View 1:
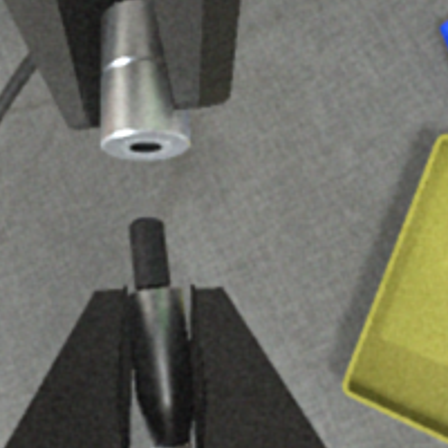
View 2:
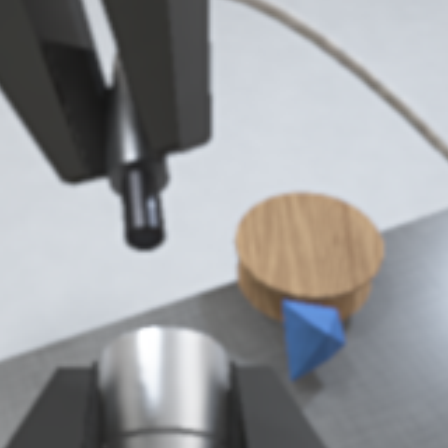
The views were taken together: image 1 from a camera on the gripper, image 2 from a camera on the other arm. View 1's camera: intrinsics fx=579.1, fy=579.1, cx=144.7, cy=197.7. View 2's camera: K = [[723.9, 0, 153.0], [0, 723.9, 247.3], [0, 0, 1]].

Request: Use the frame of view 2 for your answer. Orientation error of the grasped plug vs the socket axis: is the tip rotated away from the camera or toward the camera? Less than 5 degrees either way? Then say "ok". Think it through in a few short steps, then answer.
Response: Tip at x=145, y=243
20 mm back along its center line: x=134, y=135
If it were straight, that would be at x=146, y=131
The difference has a component of 3.5 px away from the camera
At about 4.96 px/mm, that's 3.5 / 4.96 = 0.7 mm
Its tail end leans asin(0.7 / 20) = 2° that way, so its tip points toward the camera
Answer: ok
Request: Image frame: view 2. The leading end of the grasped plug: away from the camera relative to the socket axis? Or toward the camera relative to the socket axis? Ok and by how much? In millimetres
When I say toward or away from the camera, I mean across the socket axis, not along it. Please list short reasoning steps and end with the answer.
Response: View 2: tip at x=145, y=243, socket at x=163, y=356
View 1: tip at x=145, y=219, socket at x=145, y=147
Let g be the gap along the axis, d the offset away from view 2's camera, and s the offset to the right in view 2
s ≈ -2.2 mm
In view 2 it looks 14.3 mm out along the axis: 0.89 g - 0.46 d - 0.01 s = 14.3
In view 1 it looks 11.0 mm out along the axis: 0.94 g + 0.29 d + 0.15 s = 11.0
Solving: g = 13.5 mm, d = -4.8 mm
Answer: toward, 4.8 mm
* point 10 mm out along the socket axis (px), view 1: x=146, y=205
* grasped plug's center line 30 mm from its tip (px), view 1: x=169, y=428
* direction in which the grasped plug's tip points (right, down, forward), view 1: [-0.11, -0.96, 0.25]
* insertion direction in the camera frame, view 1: [-0.02, -0.97, 0.24]
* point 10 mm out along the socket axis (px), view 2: x=163, y=287
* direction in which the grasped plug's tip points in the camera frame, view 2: [0.09, 0.79, -0.61]
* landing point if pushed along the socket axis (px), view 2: x=145, y=337
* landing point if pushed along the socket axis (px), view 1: x=143, y=136
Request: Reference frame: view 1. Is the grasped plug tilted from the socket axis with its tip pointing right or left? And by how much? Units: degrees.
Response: left, 5 degrees
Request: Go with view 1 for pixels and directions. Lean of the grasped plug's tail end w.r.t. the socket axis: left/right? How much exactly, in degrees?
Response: right, 5 degrees
